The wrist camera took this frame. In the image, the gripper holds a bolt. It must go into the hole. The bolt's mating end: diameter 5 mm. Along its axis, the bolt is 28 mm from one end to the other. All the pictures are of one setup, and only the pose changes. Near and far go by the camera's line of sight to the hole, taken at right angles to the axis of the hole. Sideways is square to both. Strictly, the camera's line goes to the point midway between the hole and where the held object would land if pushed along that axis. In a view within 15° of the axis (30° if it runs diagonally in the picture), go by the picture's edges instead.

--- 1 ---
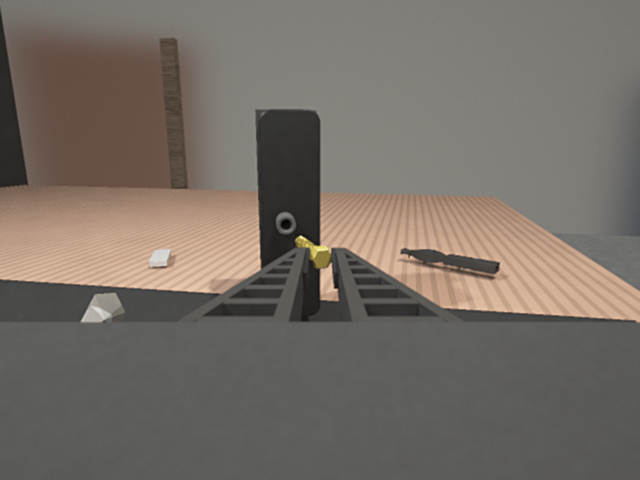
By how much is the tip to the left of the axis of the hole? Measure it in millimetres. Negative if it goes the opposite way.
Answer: -4.0
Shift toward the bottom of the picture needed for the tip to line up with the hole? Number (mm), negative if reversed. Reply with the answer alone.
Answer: -0.5
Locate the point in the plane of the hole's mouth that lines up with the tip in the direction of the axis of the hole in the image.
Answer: (294, 226)

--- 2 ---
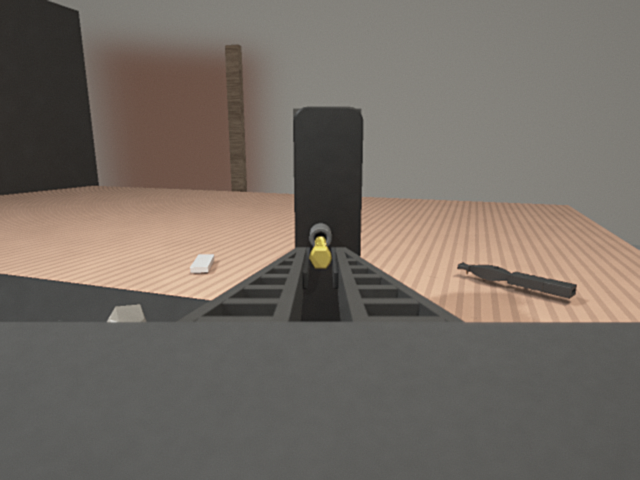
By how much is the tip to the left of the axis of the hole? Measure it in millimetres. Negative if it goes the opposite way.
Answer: 0.0
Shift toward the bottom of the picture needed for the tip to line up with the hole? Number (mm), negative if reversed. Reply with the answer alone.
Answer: 0.0
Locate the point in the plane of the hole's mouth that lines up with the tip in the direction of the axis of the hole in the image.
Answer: (320, 238)

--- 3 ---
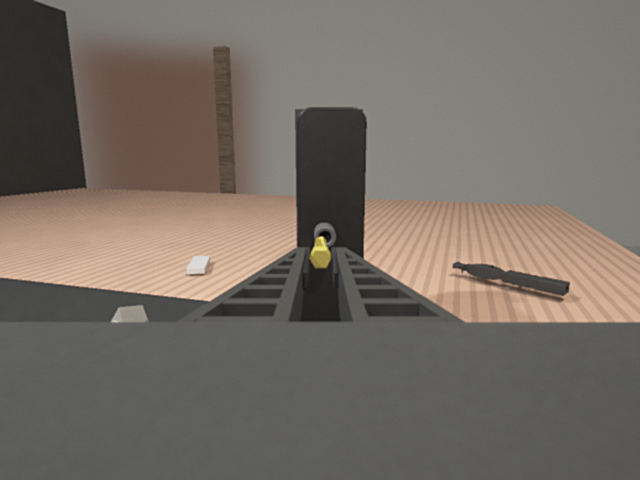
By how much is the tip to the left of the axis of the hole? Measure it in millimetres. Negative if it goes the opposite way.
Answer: 2.4
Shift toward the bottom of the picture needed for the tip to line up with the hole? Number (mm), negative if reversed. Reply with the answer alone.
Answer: -0.1
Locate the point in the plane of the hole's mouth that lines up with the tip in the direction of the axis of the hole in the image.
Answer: (320, 238)

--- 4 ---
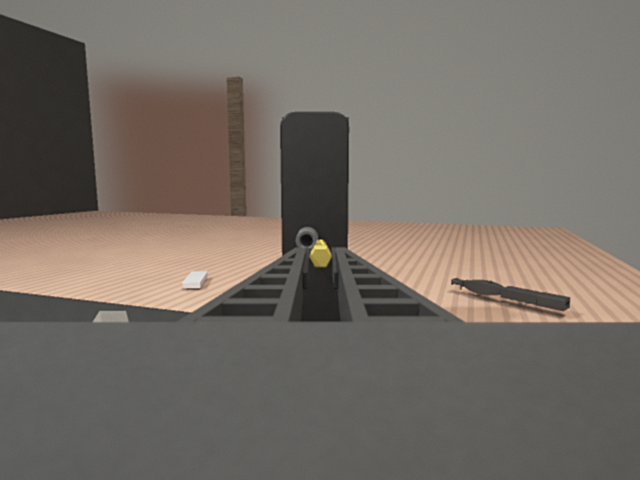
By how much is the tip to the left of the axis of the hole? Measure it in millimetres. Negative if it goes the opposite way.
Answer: -6.4
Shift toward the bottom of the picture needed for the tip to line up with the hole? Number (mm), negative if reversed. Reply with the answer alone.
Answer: -0.9
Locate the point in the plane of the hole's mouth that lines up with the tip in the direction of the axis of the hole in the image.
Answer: (320, 243)

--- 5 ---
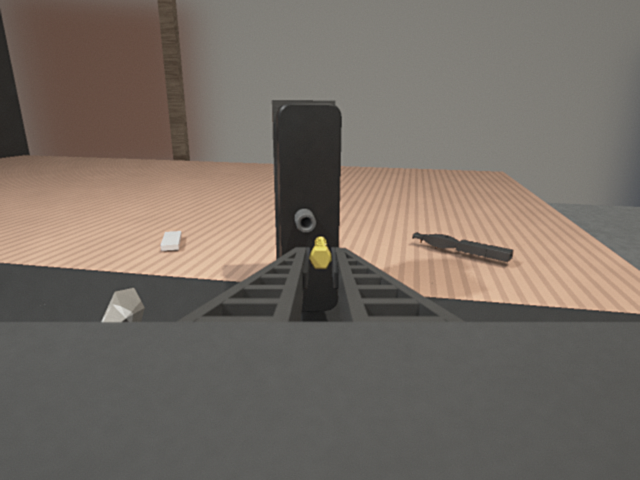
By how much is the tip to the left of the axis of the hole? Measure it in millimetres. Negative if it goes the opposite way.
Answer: -2.9
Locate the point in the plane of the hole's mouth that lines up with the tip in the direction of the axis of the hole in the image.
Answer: (312, 223)

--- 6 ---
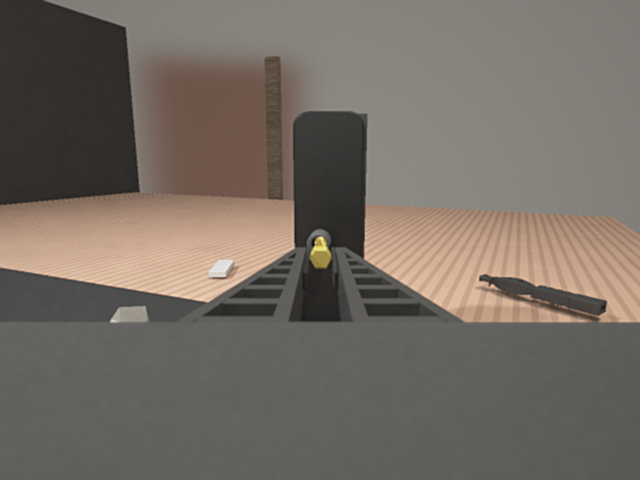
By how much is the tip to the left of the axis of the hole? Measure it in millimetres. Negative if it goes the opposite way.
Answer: -1.4
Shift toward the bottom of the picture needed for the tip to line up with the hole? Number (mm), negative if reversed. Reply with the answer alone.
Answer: 1.9
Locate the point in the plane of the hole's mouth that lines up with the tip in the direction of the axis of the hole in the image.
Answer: (321, 240)

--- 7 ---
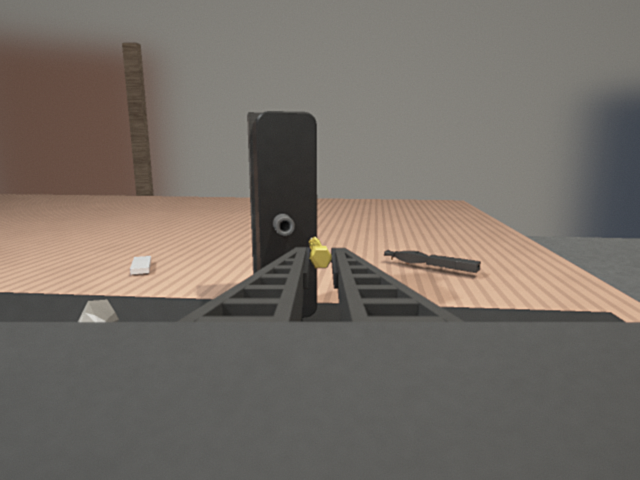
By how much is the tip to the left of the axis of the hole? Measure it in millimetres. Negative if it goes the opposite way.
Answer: -8.0
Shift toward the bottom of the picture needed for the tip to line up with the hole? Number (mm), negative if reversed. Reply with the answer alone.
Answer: -0.9
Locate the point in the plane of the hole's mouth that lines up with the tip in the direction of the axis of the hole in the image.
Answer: (300, 227)
